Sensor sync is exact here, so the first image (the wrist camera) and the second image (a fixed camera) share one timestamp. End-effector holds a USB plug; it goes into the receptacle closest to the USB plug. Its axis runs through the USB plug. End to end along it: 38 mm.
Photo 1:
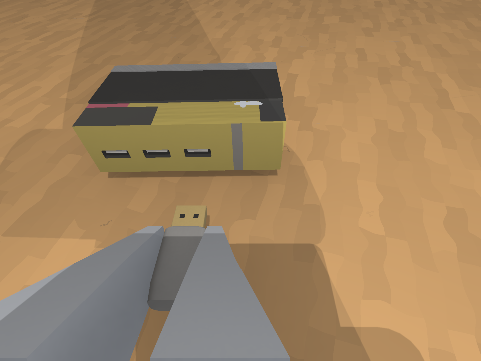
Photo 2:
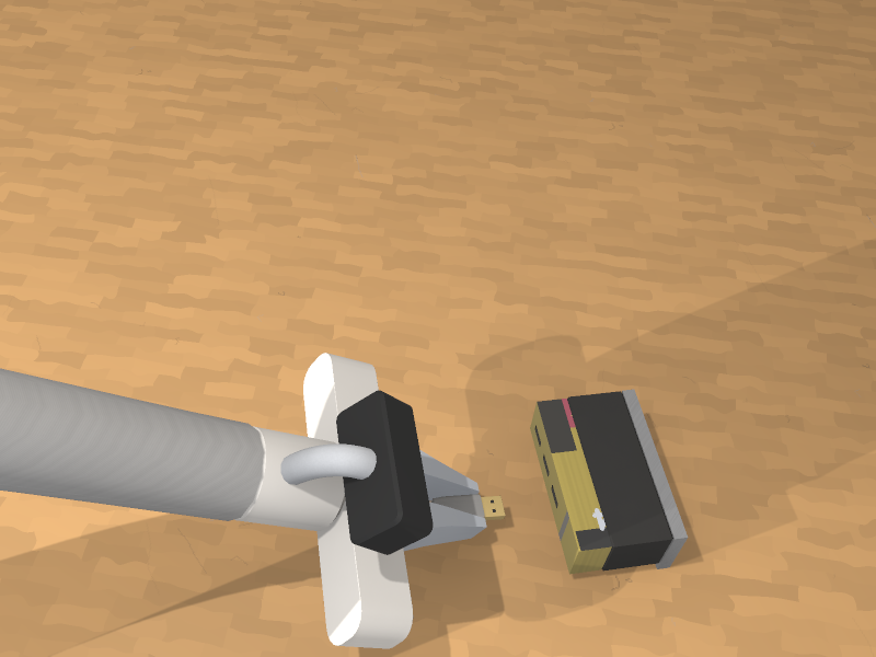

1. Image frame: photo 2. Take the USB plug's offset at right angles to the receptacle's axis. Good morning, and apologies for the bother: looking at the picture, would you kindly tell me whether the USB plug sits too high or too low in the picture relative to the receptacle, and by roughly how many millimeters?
Too low, by 2.2 mm
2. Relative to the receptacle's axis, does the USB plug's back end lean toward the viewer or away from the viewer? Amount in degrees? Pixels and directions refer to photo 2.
6 degrees toward
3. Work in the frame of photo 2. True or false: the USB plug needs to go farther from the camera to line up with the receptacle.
False
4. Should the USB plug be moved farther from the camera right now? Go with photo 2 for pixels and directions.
No
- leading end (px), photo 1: (192, 208)
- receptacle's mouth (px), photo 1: (197, 153)
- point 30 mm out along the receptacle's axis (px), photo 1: (189, 204)
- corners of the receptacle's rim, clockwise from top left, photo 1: (183, 149), (210, 148), (211, 156), (185, 157)
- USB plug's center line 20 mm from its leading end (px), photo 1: (183, 251)
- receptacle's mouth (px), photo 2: (554, 496)
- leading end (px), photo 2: (502, 507)
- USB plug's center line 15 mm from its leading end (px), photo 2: (475, 509)
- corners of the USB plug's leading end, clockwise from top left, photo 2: (501, 495), (505, 515), (503, 519), (499, 499)
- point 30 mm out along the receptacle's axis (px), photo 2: (500, 503)
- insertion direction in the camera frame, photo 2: [0.99, -0.10, 0.13]
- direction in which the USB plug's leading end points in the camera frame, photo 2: [0.97, -0.03, 0.22]
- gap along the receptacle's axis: 28.6 mm
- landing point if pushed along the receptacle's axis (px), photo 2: (553, 500)
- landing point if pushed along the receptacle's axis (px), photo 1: (199, 160)
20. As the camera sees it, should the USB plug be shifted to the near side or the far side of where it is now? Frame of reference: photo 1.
the near side
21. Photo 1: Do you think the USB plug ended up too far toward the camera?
No
